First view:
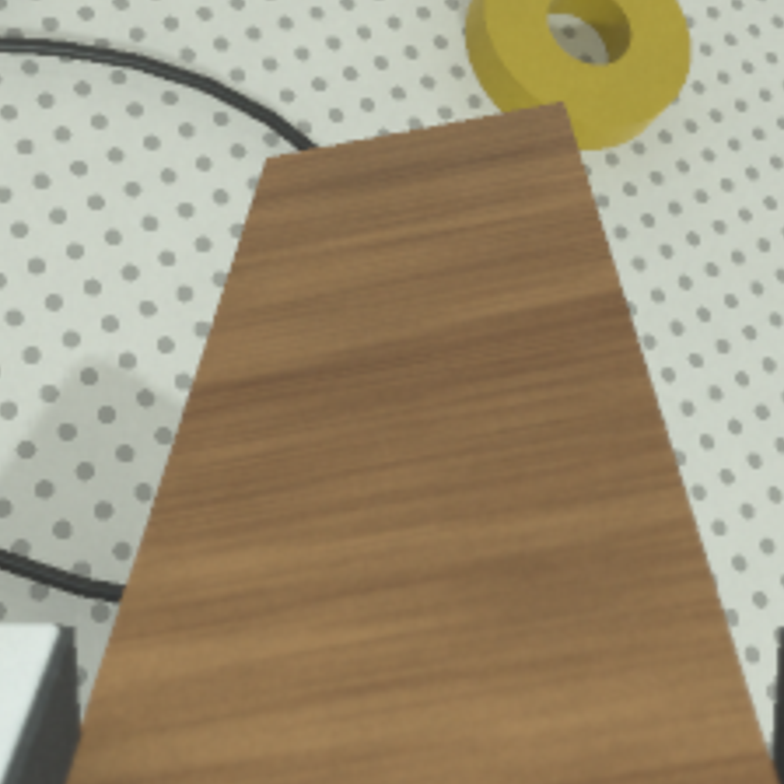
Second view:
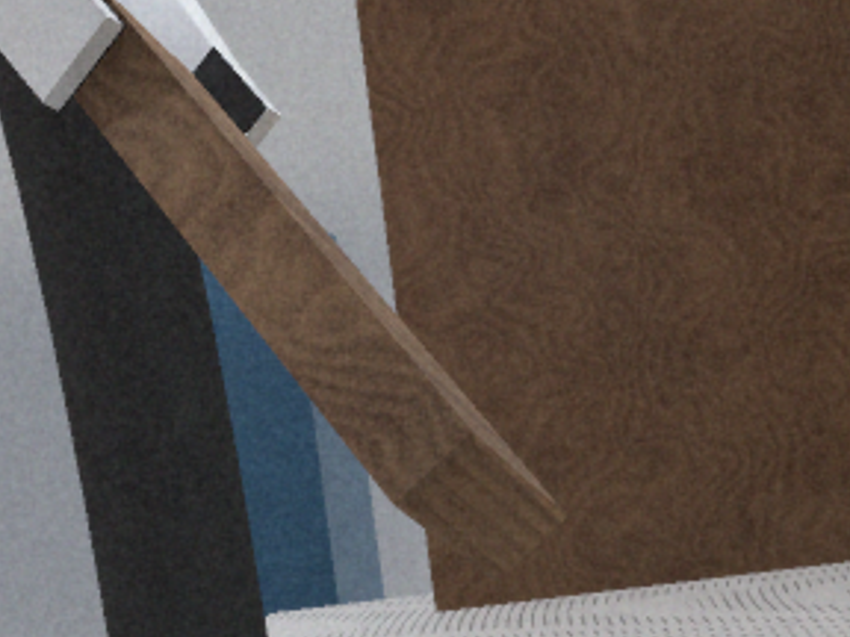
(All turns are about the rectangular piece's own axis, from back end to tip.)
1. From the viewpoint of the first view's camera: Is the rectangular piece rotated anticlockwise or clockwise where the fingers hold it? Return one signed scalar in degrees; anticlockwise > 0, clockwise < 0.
11
